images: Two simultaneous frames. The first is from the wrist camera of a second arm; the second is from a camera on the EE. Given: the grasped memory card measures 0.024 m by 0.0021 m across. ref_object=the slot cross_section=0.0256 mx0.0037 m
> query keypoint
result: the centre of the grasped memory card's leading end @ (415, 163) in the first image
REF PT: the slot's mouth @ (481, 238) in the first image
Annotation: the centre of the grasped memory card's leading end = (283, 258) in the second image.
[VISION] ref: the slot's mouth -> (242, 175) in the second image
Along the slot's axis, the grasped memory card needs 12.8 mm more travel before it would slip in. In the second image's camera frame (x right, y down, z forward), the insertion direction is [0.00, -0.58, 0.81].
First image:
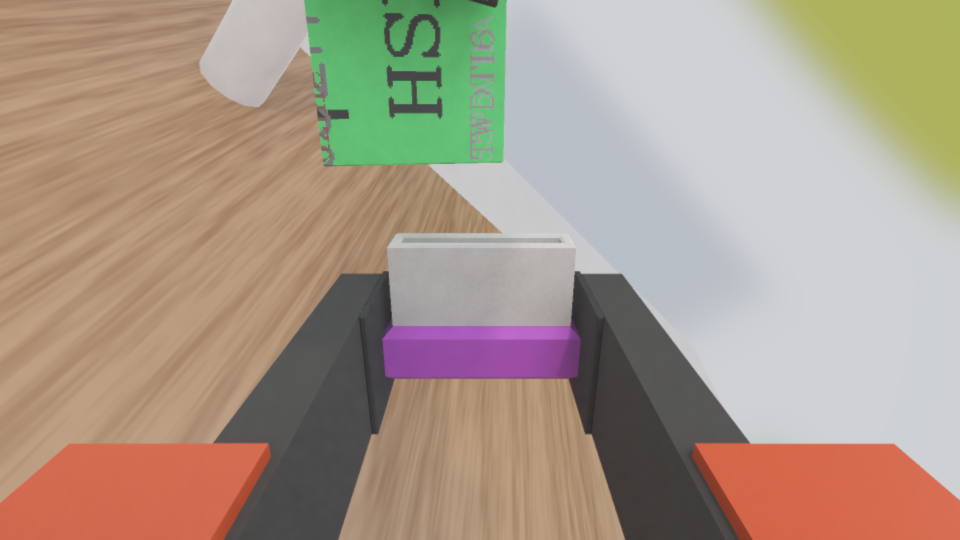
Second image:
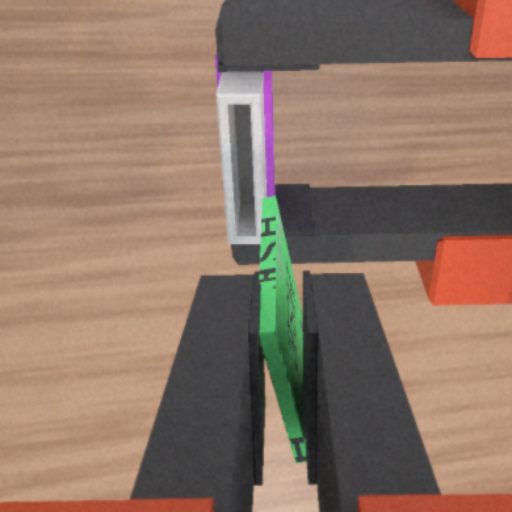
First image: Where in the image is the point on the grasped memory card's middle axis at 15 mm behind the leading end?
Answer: (410, 41)
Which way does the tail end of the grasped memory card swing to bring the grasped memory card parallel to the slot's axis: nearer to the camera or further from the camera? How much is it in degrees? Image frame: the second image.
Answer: 0°
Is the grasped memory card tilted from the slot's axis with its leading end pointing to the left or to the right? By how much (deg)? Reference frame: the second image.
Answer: left, 1°
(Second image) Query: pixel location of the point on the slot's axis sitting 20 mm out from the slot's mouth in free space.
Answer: (235, 237)
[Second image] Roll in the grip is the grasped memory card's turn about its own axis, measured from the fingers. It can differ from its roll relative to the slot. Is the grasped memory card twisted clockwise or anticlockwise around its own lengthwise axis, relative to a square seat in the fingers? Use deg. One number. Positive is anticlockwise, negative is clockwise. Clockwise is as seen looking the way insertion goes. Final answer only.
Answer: 10
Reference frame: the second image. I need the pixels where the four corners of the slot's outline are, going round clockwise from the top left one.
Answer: (227, 105), (250, 104), (256, 237), (236, 237)
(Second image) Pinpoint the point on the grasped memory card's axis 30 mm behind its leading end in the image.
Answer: (286, 392)
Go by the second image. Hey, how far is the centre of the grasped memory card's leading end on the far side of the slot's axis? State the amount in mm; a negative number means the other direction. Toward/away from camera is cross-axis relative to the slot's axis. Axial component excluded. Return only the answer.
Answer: 8.4
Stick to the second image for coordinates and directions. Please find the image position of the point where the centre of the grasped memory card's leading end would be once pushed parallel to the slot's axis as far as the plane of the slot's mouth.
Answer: (283, 219)
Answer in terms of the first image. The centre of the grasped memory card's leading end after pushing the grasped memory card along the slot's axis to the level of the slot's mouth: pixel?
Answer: (420, 252)
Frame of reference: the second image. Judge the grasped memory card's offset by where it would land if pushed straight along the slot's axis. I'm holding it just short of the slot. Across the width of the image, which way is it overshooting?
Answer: To the right.
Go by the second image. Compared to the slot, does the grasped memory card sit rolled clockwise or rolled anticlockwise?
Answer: anticlockwise
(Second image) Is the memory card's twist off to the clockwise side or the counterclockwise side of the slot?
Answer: counterclockwise
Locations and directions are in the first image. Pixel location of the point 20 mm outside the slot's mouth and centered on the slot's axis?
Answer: (481, 106)
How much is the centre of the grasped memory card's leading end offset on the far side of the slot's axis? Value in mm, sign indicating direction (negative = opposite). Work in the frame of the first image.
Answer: -6.5
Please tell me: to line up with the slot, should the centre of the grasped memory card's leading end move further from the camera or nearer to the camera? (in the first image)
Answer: further
